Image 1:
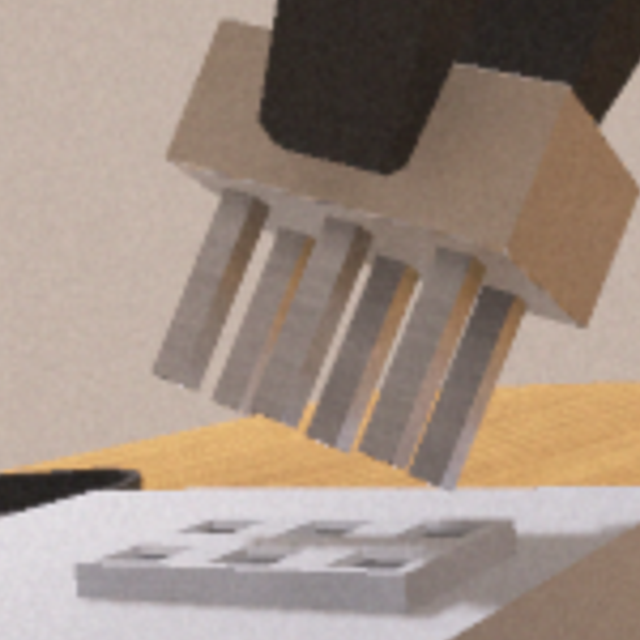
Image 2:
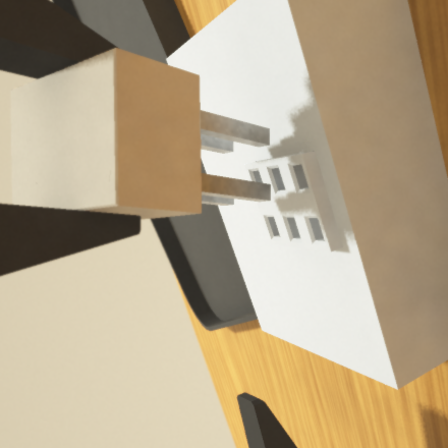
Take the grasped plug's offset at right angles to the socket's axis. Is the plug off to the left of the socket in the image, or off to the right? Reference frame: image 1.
It's off to the right.
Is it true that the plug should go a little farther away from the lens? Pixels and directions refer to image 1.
No
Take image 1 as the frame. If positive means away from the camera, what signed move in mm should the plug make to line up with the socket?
-11.2 mm
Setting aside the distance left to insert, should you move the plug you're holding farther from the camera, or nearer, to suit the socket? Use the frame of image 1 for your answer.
Nearer
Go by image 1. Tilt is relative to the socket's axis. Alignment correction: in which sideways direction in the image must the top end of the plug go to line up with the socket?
Left
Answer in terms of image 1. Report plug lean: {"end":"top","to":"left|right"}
{"end":"top","to":"right"}
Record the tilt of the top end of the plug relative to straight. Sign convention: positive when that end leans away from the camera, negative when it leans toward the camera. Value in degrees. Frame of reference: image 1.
8°
